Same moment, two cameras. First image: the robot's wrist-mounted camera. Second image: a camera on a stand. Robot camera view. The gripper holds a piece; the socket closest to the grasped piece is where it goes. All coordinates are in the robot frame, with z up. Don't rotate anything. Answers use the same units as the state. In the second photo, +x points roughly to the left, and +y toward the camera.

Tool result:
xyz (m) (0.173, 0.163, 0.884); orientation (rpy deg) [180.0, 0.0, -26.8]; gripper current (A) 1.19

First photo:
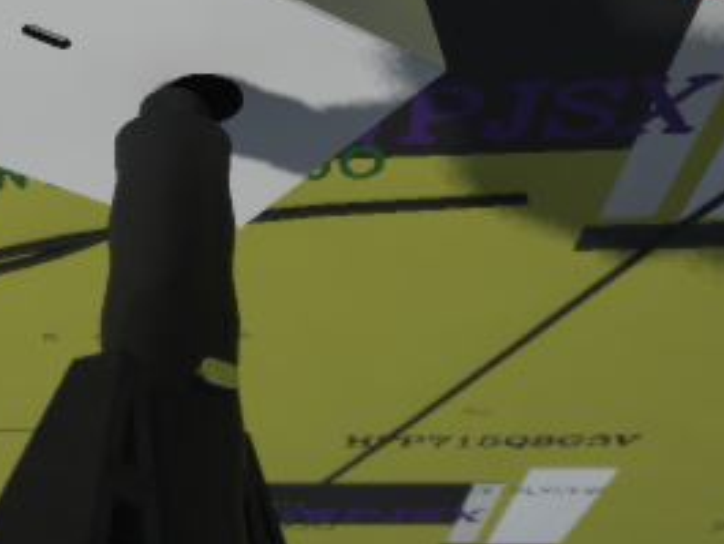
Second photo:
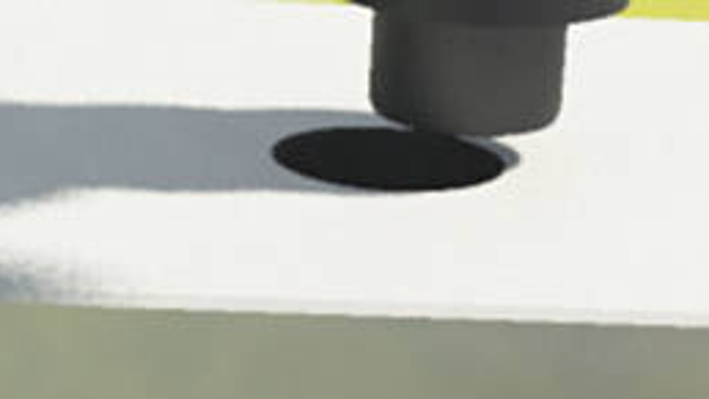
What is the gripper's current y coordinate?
0.163 m
